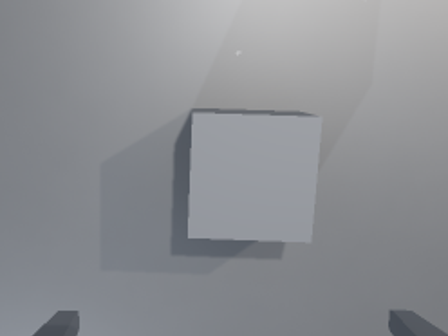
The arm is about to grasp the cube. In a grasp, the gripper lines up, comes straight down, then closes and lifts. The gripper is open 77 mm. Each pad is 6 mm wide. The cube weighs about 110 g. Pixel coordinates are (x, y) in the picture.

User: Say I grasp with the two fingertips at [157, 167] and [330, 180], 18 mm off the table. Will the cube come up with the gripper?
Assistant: Yes.
